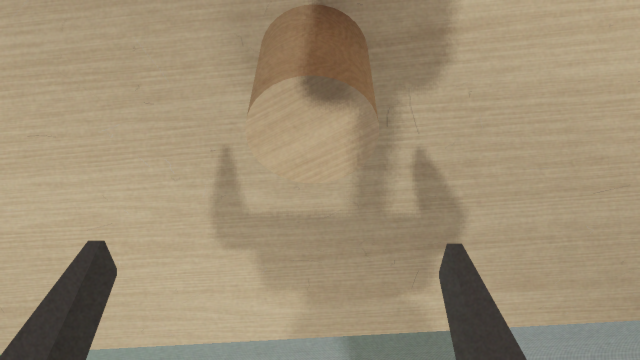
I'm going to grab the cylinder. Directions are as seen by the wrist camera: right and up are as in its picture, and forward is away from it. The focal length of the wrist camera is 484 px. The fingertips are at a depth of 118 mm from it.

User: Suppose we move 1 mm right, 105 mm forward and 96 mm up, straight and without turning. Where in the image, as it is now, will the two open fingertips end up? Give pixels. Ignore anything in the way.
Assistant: (210, 11) and (386, 13)

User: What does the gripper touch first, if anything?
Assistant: The table
